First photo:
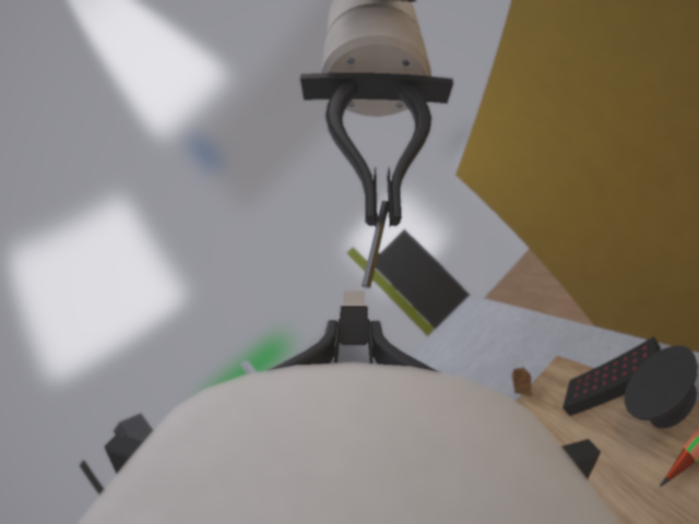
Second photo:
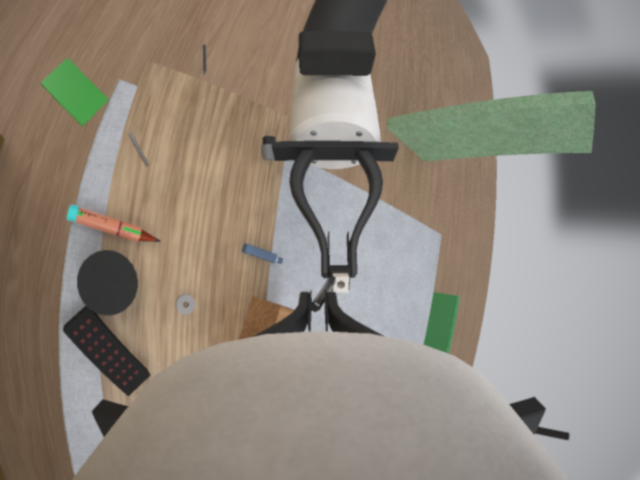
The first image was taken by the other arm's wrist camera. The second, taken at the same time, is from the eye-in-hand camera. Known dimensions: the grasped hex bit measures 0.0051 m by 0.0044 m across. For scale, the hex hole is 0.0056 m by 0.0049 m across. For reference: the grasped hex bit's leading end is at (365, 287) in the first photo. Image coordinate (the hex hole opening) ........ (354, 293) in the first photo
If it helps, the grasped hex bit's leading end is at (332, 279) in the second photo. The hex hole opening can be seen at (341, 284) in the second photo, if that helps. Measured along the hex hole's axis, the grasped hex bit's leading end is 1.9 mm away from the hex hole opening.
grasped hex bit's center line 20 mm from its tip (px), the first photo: (375, 247)
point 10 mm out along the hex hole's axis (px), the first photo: (354, 272)
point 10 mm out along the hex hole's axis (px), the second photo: (342, 289)
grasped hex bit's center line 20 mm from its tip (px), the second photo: (325, 289)
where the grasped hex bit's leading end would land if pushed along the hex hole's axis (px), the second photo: (332, 278)
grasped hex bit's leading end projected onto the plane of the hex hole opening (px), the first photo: (365, 291)

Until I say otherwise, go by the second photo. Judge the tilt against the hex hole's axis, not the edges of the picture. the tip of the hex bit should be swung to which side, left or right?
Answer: left

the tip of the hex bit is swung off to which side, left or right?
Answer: right

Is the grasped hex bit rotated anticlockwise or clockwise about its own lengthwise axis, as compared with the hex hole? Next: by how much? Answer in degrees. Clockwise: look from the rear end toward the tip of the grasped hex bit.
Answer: Hard to tell from this view: probably between 25° clockwise and 5° anticlockwise. I'd look again from closer, or from another side.

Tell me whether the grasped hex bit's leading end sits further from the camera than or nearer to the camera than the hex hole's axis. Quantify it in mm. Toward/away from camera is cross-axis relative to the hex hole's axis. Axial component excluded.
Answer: 5 mm nearer

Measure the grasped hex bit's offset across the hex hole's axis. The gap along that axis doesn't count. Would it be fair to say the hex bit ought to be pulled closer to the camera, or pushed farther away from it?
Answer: pushed

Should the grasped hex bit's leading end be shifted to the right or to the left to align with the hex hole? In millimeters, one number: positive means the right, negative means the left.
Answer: 4

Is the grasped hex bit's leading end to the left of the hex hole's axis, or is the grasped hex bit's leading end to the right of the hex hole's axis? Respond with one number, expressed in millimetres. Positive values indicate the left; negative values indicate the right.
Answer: 4

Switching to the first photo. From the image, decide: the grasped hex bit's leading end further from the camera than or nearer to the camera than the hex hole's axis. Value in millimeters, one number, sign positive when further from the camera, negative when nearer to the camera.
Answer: -4
